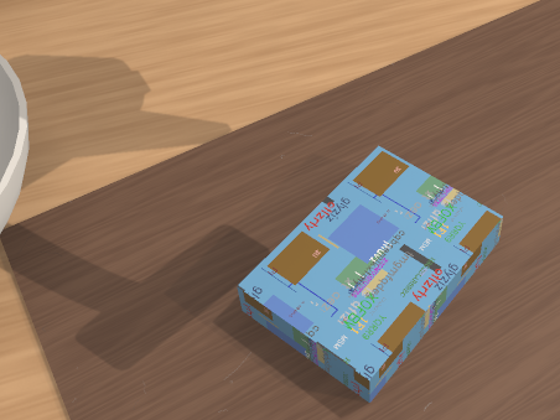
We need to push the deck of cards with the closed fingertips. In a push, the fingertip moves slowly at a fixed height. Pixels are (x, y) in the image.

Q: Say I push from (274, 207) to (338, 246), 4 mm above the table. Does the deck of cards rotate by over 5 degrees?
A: No

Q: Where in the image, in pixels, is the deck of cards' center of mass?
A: (374, 262)

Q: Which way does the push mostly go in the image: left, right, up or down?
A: right
